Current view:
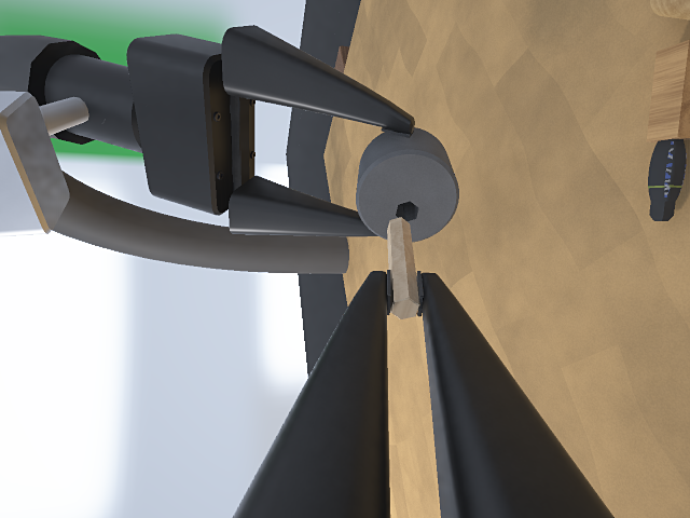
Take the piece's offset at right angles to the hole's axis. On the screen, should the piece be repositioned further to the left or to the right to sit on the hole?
It should be repositioned further to the right.
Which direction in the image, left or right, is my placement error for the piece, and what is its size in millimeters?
Left, 5.0 mm
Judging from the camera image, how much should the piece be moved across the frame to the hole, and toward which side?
5.0 mm toward the right
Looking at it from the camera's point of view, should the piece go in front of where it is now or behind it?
behind
